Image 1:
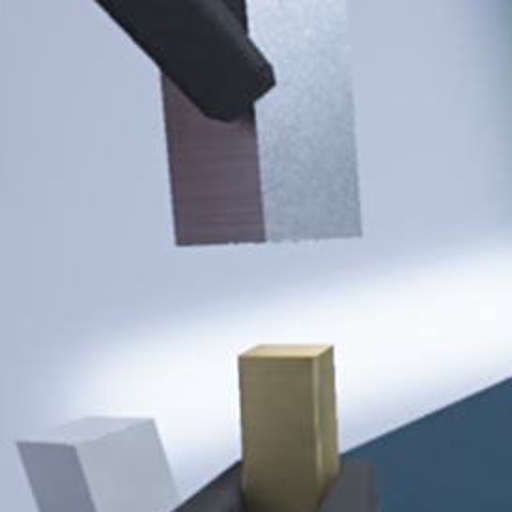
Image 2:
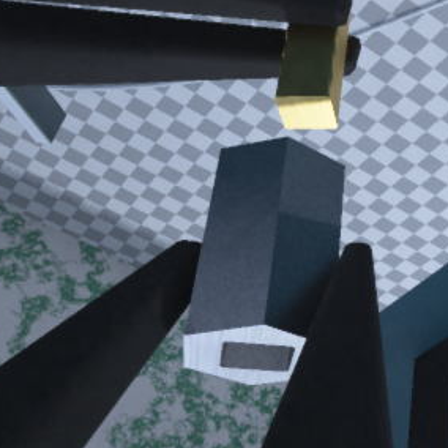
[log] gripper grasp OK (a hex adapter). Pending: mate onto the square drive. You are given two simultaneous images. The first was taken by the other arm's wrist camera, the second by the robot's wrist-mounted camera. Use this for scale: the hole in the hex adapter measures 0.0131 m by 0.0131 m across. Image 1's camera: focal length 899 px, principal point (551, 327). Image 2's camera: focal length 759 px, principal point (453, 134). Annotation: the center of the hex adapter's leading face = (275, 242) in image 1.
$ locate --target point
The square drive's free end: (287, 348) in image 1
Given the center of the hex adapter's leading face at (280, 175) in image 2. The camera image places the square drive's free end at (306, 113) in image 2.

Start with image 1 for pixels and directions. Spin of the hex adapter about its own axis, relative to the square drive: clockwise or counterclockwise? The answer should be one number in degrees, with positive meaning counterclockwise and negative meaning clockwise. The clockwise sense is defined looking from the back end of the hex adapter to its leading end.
-17.4
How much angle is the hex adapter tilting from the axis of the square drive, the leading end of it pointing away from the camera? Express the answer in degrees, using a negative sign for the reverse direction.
-2.9
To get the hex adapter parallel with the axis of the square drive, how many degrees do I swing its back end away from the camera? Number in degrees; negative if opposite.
-2.9
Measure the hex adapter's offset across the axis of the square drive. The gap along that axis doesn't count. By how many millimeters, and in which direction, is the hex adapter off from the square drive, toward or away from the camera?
3.6 mm toward the camera
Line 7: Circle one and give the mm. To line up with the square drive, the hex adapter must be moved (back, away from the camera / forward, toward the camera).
Back, away from the camera, 3.6 mm
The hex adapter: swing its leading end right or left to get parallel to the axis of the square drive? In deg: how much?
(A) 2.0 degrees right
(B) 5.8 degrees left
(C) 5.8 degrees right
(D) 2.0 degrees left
D
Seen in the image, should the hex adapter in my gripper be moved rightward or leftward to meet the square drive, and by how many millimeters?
Rightward, 1.2 mm
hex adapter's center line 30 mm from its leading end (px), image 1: (259, 42)
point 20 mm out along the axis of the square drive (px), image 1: (282, 223)
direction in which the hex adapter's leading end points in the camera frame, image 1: [0.05, 0.99, 0.10]
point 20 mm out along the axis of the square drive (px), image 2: (296, 186)
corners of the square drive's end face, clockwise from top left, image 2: (273, 96), (329, 96), (337, 128), (285, 129)
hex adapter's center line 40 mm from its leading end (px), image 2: (257, 350)
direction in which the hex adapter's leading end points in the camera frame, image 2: [-0.03, -0.79, 0.61]
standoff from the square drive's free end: 17.2 mm
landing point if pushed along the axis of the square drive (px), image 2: (290, 113)
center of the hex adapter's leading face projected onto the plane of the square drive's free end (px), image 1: (280, 352)
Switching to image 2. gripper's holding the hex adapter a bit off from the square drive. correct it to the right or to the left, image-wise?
to the right
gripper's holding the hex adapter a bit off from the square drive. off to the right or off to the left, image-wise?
to the left
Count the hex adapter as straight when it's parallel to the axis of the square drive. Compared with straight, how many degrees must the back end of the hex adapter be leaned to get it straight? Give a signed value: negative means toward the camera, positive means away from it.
+3.2°
